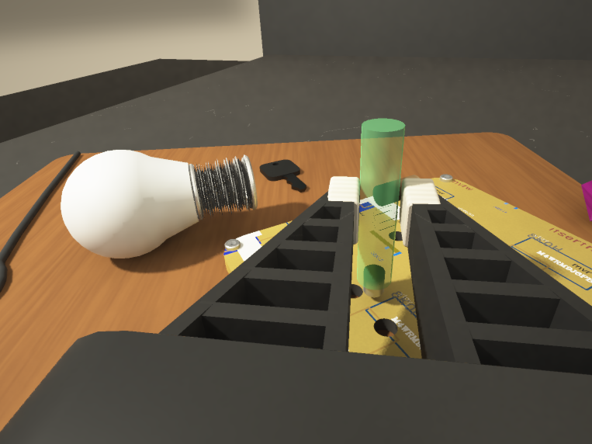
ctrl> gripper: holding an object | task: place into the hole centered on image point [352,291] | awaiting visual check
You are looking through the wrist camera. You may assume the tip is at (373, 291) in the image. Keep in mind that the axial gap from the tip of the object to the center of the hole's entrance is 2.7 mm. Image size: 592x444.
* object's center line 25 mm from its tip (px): (376, 228)
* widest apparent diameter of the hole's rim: 21 px
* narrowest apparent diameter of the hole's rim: 14 px
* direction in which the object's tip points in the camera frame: [0.05, 0.87, 0.48]
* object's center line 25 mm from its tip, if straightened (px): (376, 228)
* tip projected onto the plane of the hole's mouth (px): (372, 297)

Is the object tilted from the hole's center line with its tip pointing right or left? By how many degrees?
0°

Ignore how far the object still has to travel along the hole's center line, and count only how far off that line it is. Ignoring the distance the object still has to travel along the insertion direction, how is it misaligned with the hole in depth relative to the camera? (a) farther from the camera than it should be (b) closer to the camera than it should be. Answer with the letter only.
b

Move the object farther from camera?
Yes
